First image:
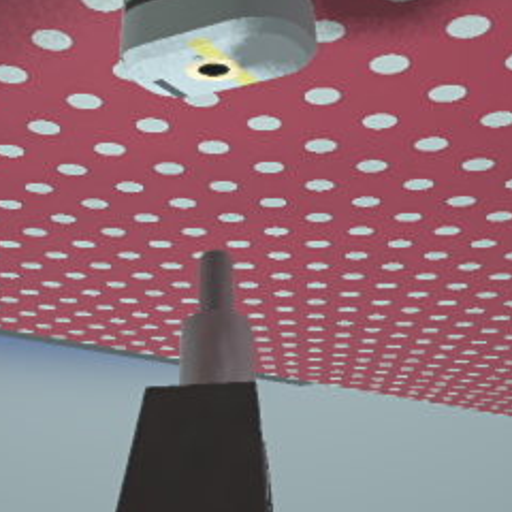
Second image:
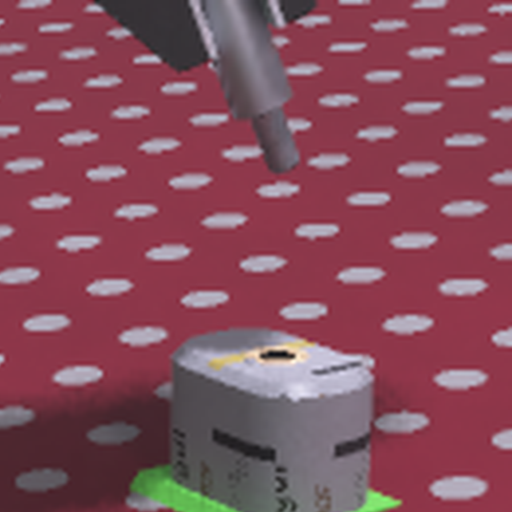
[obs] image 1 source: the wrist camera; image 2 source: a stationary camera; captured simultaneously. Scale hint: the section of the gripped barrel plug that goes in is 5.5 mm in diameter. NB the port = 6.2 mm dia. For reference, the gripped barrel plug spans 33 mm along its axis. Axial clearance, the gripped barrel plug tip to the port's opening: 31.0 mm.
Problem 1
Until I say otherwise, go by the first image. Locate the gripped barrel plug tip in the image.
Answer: [216, 256]
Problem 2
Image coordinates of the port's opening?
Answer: [213, 69]
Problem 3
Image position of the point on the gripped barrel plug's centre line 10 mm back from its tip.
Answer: [216, 321]
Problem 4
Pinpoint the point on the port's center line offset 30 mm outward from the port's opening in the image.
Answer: [217, 247]
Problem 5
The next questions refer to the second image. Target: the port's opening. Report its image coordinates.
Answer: [277, 355]
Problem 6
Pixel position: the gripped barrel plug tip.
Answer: [286, 168]
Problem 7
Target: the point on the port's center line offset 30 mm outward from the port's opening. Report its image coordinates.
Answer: [281, 174]
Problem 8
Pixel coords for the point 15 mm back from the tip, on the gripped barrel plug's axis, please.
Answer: [254, 81]
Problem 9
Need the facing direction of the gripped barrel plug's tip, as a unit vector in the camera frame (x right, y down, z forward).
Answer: [0.38, 0.79, 0.48]
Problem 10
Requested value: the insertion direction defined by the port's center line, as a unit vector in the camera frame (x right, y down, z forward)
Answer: [0.01, 0.88, 0.48]
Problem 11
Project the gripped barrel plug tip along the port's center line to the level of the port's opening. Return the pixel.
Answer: [281, 356]
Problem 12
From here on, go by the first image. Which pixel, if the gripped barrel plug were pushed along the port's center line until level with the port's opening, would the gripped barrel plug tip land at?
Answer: [212, 71]
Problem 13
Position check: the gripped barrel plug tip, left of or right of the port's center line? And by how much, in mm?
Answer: 0.2 mm left
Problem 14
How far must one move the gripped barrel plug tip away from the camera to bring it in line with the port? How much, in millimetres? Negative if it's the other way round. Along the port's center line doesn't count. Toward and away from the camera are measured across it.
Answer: -0.7
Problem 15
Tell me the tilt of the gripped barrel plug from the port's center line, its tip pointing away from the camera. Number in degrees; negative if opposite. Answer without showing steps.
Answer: 22
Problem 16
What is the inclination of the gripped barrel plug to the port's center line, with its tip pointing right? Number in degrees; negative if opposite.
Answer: 1
